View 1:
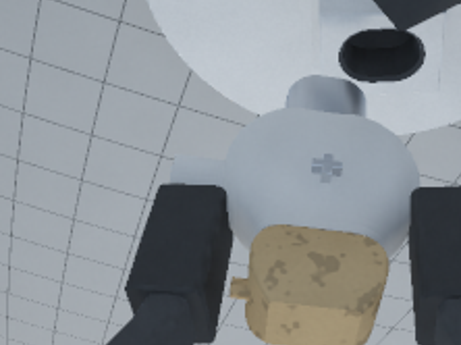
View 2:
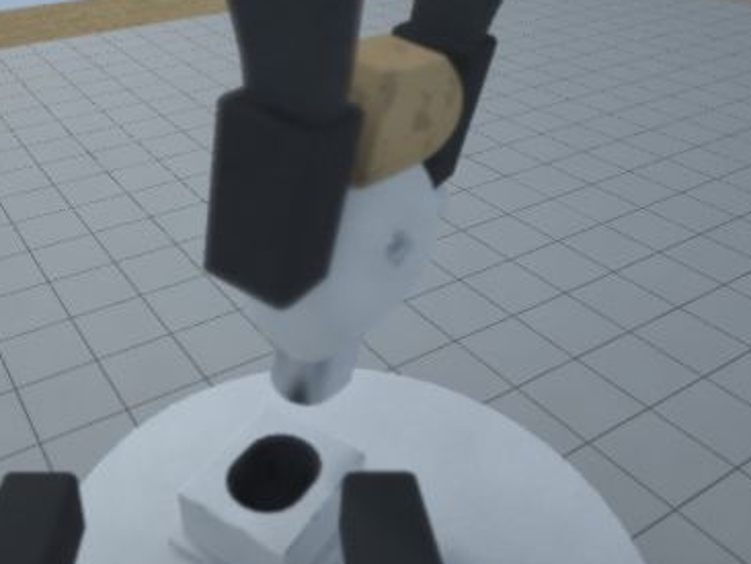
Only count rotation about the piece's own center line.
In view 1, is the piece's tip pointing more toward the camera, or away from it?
away
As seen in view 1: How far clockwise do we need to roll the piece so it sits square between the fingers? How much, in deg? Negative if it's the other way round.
-9
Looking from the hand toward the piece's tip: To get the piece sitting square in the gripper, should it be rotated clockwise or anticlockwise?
anticlockwise
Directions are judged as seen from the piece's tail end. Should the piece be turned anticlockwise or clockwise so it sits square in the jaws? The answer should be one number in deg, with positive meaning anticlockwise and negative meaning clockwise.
9
